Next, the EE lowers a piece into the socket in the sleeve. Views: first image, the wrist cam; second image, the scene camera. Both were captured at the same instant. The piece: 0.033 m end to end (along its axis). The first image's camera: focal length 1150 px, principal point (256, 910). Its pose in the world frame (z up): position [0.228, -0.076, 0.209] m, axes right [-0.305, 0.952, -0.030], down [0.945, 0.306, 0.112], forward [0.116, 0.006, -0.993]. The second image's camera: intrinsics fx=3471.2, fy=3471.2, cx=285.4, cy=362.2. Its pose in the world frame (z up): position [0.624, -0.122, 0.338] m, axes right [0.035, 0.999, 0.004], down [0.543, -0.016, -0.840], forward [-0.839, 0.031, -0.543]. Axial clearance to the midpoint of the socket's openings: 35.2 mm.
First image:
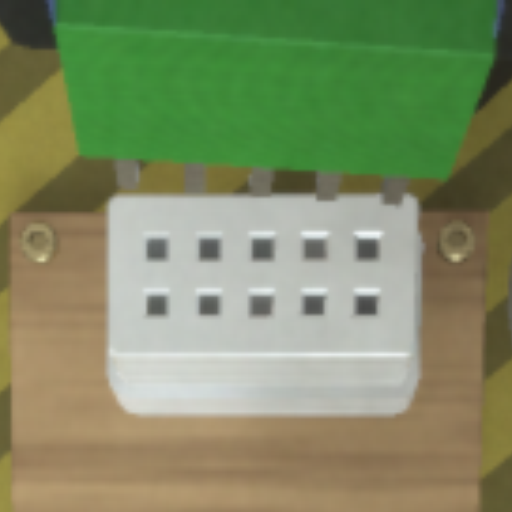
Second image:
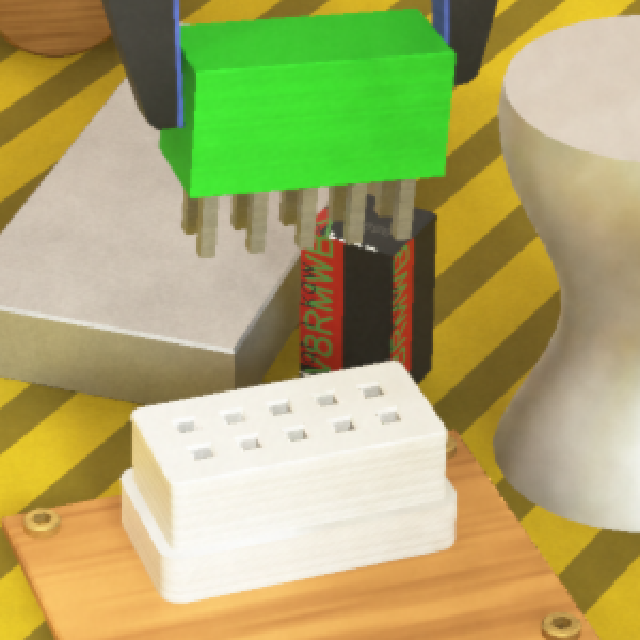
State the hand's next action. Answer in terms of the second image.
Tilt the piece's back end 3° to the left and 3° nearer to the camera, pivoting on its leading end. Shift the piece 1.0 mm to the left. Then push it straight in.
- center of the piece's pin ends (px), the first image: (262, 152)
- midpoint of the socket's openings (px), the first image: (261, 275)
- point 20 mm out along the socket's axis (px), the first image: (257, 210)
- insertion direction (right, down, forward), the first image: [0.03, -0.11, 0.99]
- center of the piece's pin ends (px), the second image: (296, 233)
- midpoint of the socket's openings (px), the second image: (288, 419)
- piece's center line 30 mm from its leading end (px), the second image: (308, 59)
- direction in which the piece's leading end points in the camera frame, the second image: [-0.06, 0.87, 0.49]
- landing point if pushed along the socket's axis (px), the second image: (295, 420)
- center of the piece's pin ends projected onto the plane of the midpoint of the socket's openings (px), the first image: (267, 277)
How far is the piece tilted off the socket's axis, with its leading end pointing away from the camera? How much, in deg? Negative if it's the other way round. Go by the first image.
-2
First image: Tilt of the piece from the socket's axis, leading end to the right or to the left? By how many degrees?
left, 4°
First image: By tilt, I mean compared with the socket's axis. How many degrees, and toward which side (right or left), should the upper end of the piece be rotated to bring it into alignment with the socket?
4° to the left
